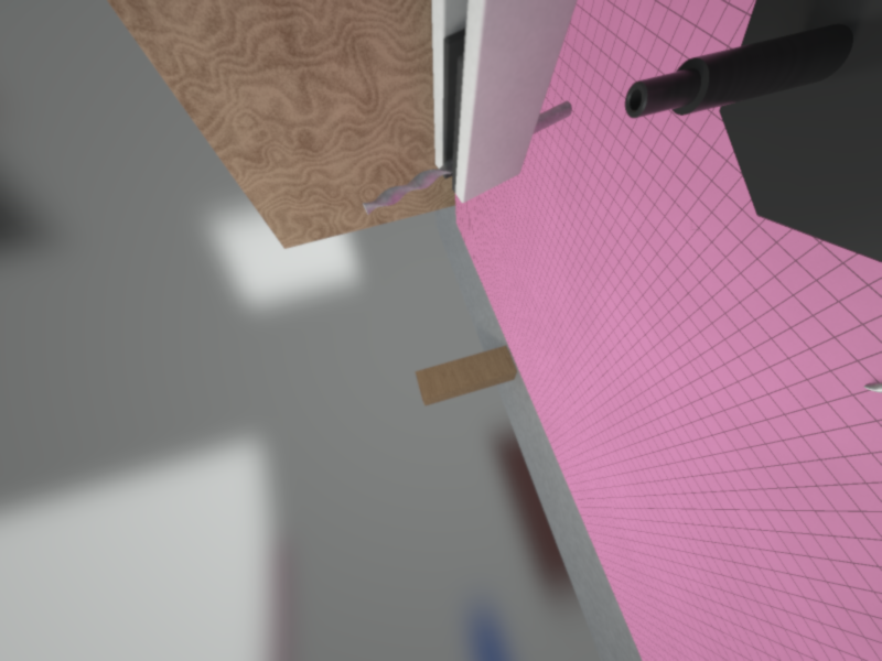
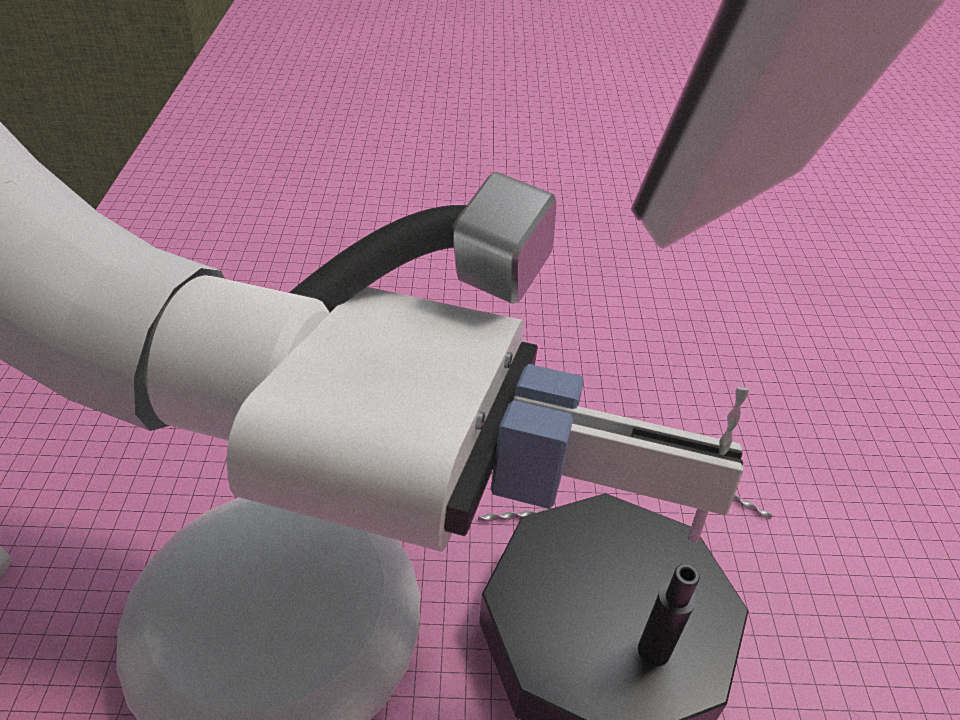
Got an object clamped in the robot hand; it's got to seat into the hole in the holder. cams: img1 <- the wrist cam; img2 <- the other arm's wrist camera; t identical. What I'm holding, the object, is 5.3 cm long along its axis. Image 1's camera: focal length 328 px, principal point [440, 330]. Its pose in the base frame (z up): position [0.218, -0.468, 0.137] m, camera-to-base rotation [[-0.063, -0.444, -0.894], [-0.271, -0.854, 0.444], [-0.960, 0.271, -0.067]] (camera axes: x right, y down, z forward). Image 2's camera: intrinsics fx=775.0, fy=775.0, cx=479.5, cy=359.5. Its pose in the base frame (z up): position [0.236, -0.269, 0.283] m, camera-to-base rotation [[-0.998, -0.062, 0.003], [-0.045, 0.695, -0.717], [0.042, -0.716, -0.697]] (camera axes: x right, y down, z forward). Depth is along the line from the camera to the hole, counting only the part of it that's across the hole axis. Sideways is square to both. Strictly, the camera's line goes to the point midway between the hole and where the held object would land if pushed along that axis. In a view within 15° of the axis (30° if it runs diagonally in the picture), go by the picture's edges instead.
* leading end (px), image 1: [568, 108]
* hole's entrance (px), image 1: [634, 100]
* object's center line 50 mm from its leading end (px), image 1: [377, 203]
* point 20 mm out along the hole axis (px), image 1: [557, 119]
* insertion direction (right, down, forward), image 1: [0.96, -0.27, 0.07]
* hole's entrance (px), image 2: [687, 574]
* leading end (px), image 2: [693, 539]
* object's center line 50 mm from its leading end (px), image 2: [740, 397]
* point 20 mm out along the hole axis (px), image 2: [703, 538]
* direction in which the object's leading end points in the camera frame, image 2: [-0.11, 0.86, 0.51]
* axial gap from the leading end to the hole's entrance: 18 mm
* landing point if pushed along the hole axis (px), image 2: [679, 571]
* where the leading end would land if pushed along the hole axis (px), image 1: [640, 90]

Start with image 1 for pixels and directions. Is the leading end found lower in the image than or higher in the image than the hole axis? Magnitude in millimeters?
higher, 2 mm

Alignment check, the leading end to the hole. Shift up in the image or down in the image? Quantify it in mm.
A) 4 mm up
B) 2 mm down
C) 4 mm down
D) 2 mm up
B

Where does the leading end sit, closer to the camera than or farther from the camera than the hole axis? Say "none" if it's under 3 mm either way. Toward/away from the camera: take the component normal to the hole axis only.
none

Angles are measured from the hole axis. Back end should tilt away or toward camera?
away

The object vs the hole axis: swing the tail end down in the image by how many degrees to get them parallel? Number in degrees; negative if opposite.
-10.3
